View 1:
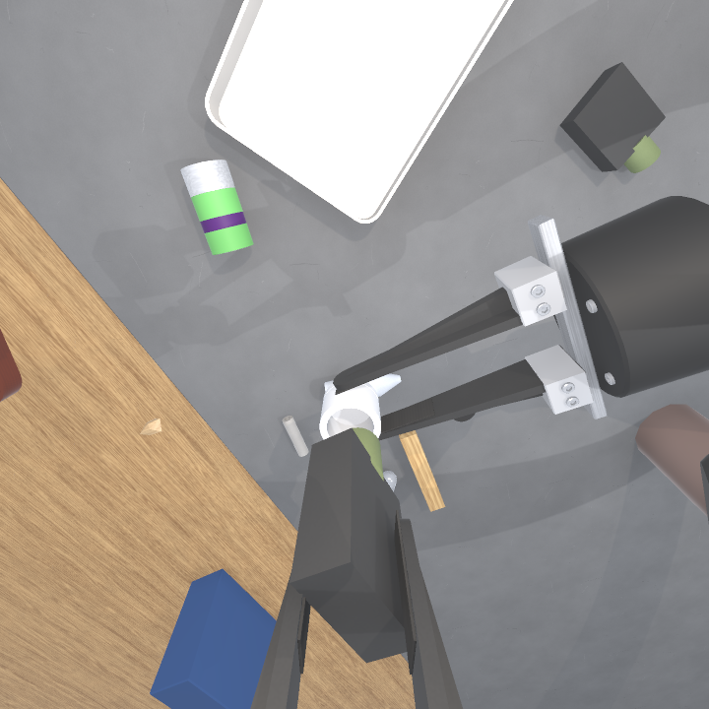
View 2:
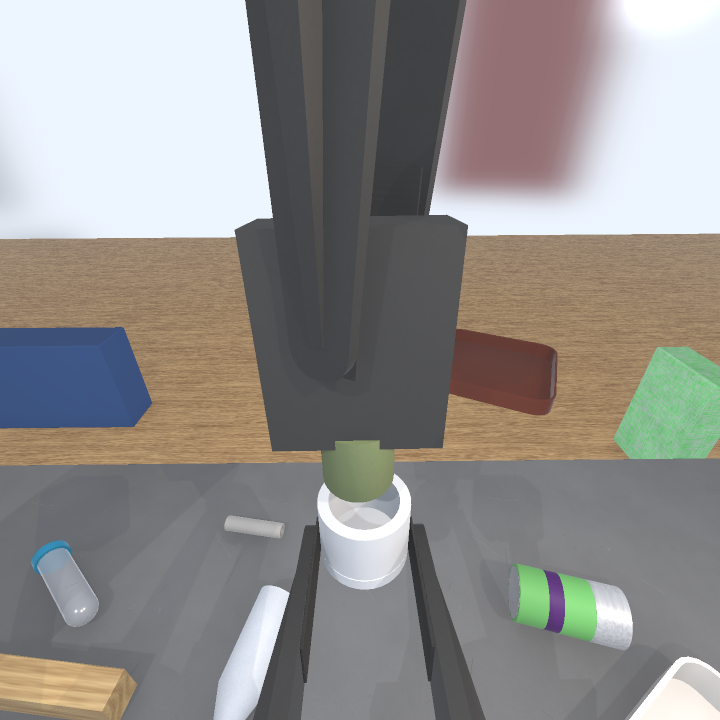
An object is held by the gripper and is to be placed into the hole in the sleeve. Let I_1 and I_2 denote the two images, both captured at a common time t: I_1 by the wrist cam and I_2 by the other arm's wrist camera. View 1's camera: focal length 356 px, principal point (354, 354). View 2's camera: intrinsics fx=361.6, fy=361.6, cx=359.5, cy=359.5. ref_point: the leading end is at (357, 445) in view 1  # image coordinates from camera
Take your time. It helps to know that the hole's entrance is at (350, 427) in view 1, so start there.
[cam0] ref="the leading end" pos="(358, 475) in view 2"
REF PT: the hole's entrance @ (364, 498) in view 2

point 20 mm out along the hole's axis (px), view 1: (349, 456)
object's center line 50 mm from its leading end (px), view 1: (358, 547)
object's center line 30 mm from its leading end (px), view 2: (356, 390)
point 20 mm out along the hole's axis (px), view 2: (363, 450)
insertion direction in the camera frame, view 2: [0.01, 0.89, 0.47]
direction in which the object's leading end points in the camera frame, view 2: [0.02, 0.89, 0.46]
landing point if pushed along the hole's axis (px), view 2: (359, 505)
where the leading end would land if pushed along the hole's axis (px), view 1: (357, 428)
